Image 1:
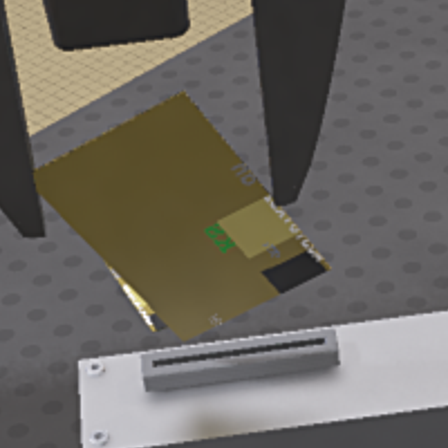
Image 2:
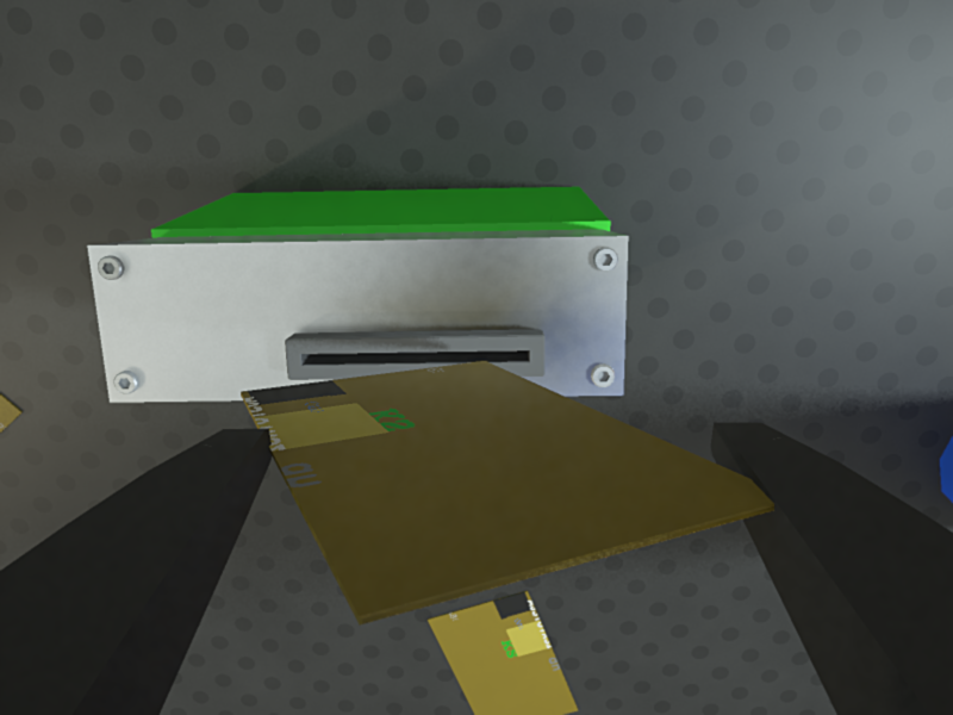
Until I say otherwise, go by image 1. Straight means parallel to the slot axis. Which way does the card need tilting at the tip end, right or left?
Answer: Left
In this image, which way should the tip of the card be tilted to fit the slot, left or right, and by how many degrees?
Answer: Left, 26 degrees
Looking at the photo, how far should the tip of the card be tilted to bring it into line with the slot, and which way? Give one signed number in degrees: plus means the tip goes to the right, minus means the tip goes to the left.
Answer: -26°
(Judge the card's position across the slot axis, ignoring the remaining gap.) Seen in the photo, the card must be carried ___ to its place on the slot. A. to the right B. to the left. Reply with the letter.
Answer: B
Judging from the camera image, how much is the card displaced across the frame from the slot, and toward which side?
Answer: 7.2 mm toward the right
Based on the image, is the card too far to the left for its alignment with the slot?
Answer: No
